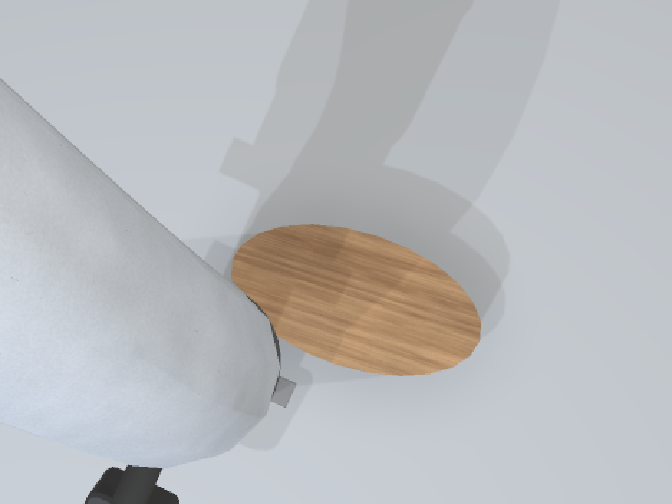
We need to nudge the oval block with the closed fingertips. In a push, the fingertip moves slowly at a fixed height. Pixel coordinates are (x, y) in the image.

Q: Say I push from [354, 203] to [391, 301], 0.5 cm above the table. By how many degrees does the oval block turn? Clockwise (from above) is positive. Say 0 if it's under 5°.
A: 24
